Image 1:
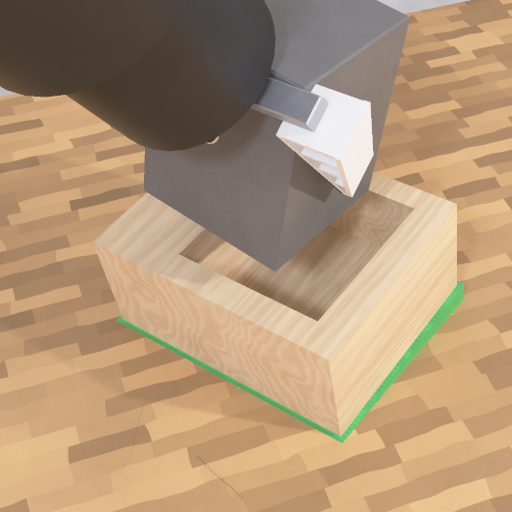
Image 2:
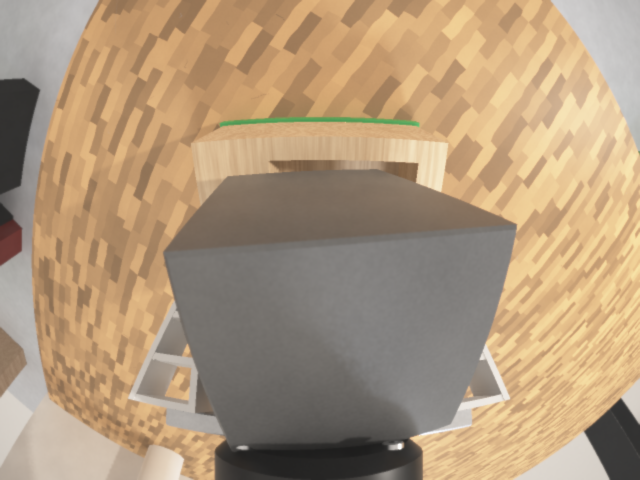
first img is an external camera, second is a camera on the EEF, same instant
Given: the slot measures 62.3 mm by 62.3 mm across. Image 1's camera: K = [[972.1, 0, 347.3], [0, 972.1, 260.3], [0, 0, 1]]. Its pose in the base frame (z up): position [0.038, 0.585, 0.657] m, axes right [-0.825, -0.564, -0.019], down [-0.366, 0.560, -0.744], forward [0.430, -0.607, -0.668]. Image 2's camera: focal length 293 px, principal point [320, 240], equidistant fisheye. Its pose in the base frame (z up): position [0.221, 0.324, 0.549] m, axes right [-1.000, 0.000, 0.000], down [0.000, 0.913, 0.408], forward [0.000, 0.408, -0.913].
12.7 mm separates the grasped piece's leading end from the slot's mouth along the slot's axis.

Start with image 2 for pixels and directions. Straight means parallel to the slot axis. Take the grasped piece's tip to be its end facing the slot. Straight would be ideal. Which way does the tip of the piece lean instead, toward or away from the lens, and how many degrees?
Away from the lens, 10°
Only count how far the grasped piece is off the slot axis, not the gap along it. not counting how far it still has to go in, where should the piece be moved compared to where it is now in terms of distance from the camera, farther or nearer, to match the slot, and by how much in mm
farther, 0.7 mm
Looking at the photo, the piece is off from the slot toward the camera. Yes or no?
Yes
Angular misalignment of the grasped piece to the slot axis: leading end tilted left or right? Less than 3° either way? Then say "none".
left
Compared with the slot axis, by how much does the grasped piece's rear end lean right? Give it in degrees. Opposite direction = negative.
11
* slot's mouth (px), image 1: [297, 231]
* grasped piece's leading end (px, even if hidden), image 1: [259, 191]
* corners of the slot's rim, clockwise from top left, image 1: [178, 254], [280, 154], [414, 208], [317, 321]
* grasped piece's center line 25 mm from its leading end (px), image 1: [266, 137]
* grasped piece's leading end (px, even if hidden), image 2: [306, 242]
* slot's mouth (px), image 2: [342, 228]
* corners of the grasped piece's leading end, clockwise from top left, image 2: [229, 177], [374, 170], [368, 294], [245, 307]
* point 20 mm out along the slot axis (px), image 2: [345, 252]
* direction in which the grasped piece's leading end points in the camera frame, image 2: [-0.18, -0.34, 0.92]
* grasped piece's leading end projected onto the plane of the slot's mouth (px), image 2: [307, 227]
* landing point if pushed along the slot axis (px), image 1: [264, 216]
